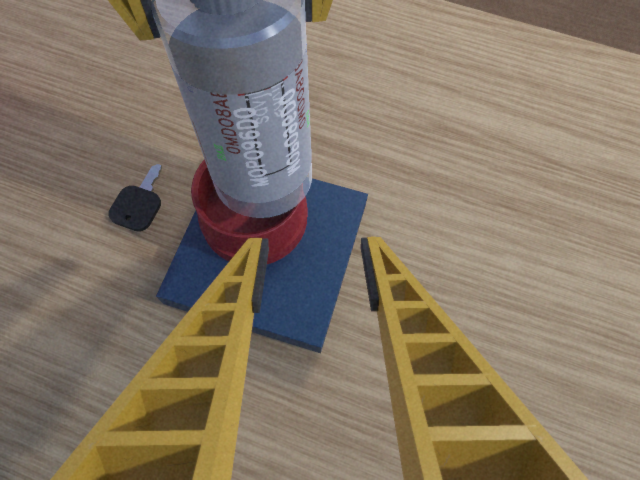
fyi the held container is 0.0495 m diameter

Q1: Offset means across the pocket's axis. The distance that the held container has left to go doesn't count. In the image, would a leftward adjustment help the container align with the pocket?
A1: Yes
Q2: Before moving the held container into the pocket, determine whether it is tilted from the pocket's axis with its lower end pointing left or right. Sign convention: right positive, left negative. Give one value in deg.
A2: 1
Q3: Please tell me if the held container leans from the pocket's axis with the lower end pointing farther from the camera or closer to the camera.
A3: Closer
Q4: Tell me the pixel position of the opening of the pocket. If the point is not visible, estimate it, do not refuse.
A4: [247, 186]
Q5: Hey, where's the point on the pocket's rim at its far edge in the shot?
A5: [239, 145]
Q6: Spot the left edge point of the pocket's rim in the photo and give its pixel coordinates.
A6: [197, 195]
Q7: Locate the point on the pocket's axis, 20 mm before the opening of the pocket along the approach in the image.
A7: [242, 165]
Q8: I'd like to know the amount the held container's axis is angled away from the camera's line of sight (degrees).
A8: 36°
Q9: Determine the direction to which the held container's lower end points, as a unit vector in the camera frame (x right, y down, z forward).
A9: [0.01, 0.47, 0.88]
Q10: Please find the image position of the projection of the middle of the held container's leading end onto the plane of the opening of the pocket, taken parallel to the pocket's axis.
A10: [264, 183]
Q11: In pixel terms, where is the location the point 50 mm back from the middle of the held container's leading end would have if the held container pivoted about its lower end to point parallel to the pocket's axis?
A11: [253, 116]
